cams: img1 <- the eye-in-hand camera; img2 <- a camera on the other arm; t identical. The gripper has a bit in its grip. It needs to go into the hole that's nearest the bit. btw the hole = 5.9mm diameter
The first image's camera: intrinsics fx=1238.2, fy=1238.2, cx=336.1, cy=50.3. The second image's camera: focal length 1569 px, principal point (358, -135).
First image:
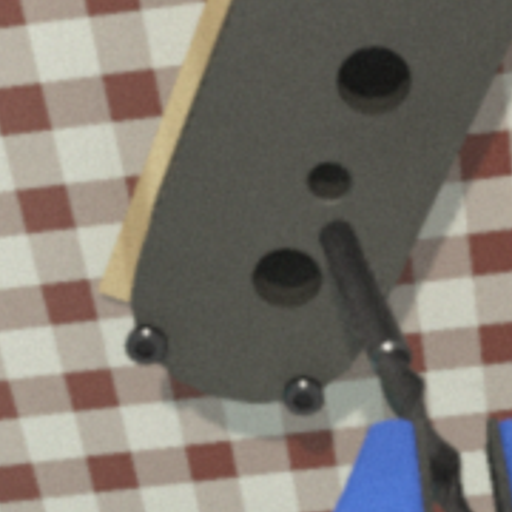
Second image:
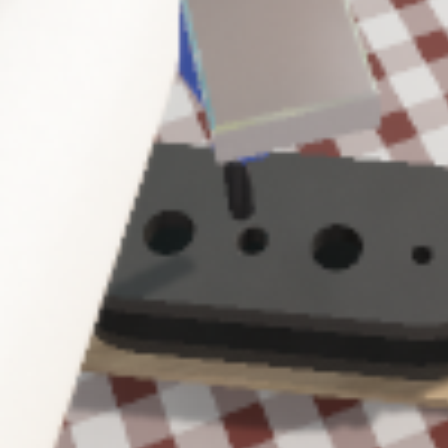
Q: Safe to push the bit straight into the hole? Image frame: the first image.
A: No. Tilt the bit's back end 13 degrees left, pivoting on its leading end. Move the bit 0.9 mm left and 1.0 mm closer to the camera. Then push it straight in.
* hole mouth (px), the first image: (329, 183)
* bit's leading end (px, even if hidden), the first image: (335, 233)
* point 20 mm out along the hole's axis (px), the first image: (328, 259)
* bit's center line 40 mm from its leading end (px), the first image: (425, 434)
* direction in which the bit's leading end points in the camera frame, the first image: [-0.23, -0.37, 0.90]
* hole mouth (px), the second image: (252, 239)
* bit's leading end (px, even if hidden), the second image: (242, 209)
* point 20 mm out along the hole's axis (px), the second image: (243, 179)
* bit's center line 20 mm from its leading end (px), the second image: (236, 168)
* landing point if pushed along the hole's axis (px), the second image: (247, 244)
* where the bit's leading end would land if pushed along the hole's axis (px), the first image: (335, 190)

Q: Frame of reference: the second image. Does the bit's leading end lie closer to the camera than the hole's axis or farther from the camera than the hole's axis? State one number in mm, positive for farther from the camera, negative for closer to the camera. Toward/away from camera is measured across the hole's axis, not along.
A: -0.9

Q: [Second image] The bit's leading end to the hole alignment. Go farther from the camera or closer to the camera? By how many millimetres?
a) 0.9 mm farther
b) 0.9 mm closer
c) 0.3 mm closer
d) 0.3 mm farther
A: a
